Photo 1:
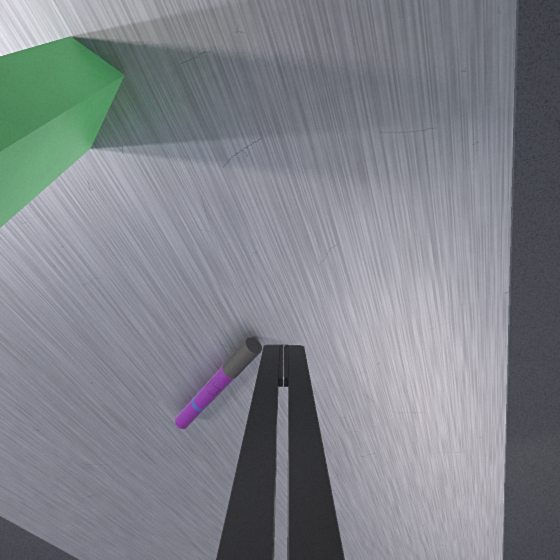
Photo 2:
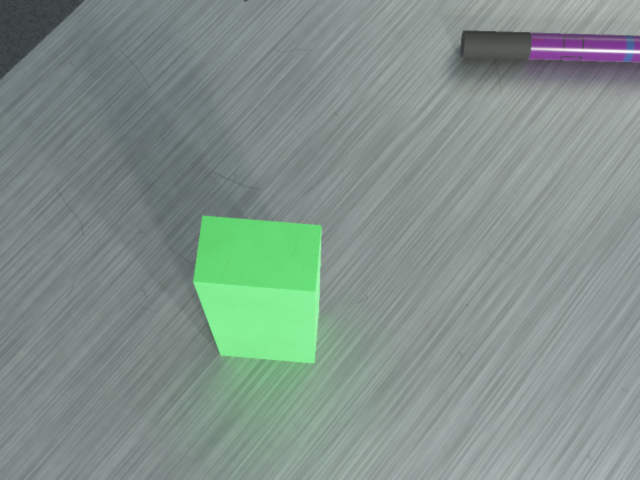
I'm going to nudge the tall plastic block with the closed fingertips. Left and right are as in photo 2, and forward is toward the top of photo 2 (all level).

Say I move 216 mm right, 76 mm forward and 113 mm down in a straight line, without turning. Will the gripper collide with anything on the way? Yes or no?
No
